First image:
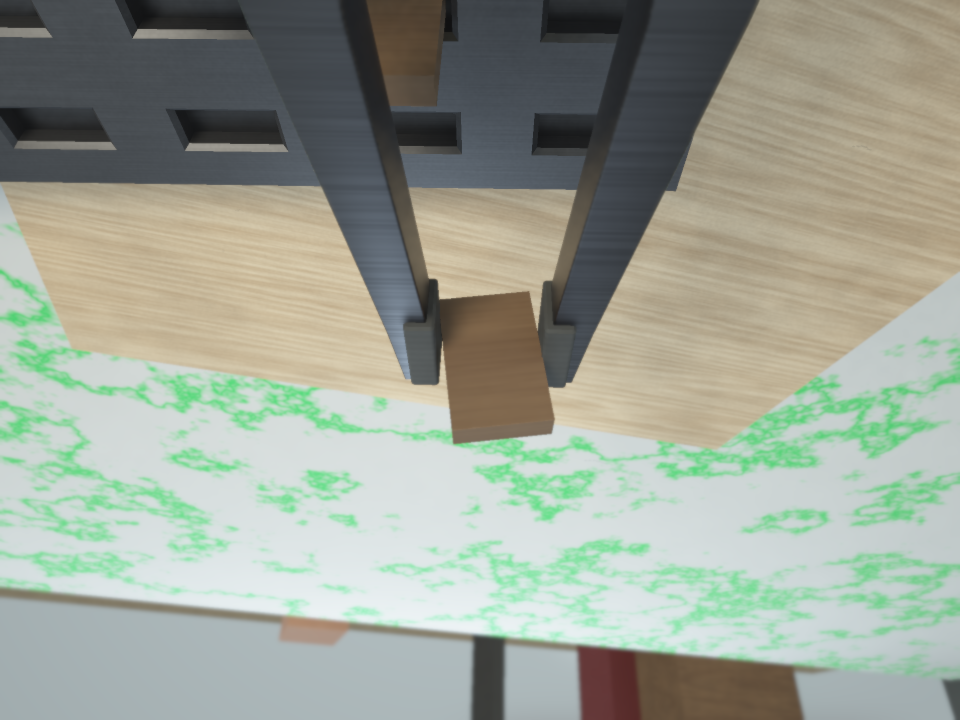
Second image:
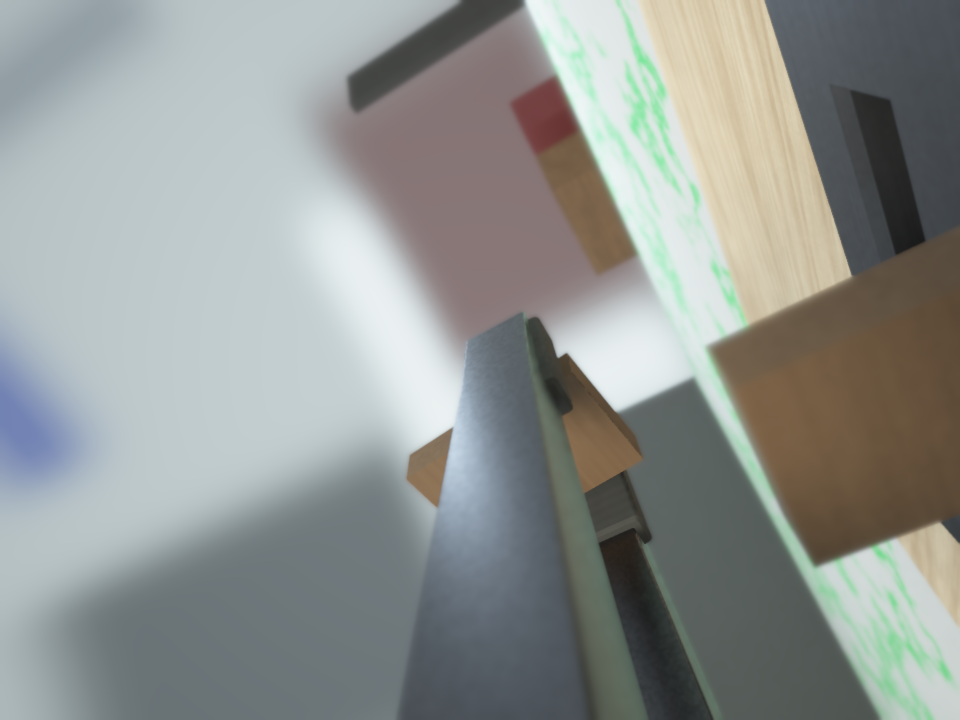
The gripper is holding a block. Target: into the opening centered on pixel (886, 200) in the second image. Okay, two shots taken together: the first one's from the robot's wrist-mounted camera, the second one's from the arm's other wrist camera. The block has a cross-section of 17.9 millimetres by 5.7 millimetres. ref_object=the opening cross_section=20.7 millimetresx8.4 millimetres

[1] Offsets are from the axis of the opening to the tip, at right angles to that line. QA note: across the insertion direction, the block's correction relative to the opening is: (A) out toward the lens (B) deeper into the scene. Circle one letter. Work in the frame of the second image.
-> A
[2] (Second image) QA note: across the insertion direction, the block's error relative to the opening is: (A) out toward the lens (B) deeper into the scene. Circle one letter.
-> B
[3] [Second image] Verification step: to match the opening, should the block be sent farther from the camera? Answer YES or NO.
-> NO
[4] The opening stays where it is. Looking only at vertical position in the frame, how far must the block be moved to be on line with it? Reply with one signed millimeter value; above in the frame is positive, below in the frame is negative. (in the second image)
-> +7.4 mm
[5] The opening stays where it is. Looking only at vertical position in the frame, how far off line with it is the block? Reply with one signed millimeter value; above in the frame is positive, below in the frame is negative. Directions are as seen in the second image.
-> -7.4 mm
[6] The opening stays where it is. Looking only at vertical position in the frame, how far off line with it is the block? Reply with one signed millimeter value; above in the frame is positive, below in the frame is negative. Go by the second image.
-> -7.4 mm
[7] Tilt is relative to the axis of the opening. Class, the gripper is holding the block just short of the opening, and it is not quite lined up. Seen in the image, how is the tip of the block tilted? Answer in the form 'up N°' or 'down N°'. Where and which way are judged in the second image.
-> up 6.6°
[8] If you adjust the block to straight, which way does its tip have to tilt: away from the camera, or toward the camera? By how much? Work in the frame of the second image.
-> Away from the camera, 4.6 degrees
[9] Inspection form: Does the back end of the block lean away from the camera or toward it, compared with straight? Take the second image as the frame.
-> The back end leans 4.6° away from the camera.
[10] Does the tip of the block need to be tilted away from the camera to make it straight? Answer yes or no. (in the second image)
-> yes
